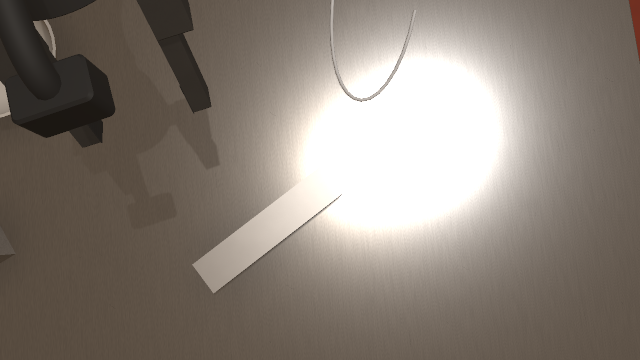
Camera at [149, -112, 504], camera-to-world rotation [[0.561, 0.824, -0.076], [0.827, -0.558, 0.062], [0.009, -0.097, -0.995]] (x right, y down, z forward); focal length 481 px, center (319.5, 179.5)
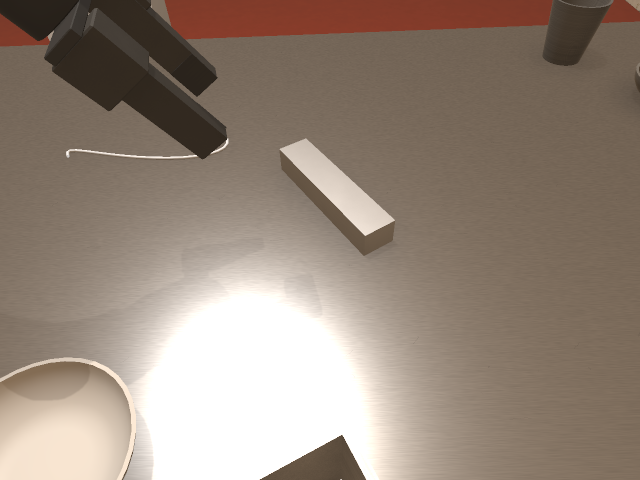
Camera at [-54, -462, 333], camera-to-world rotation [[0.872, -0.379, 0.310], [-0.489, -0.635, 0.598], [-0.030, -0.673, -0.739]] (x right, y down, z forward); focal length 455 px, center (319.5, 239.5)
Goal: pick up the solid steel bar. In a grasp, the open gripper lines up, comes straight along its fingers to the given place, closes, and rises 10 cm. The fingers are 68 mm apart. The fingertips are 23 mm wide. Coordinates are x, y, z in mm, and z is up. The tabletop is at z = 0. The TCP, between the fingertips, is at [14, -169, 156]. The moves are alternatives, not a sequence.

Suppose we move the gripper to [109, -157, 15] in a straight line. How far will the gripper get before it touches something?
About 150 mm

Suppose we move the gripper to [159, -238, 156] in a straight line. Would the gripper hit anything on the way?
No

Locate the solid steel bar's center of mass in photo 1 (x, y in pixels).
[269, 228]

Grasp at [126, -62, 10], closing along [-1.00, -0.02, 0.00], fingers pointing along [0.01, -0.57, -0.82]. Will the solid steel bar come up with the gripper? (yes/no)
no

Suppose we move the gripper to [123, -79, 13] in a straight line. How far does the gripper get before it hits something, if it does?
About 182 mm

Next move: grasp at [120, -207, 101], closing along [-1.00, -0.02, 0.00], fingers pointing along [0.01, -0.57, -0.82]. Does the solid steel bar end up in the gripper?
No

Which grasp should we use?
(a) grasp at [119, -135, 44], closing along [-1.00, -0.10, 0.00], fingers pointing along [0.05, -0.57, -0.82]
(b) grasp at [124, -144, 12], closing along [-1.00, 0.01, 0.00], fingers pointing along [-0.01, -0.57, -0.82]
(b)

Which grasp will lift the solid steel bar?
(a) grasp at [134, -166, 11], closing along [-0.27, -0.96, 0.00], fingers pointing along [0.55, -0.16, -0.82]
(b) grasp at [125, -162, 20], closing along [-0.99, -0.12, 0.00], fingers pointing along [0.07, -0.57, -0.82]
(b)
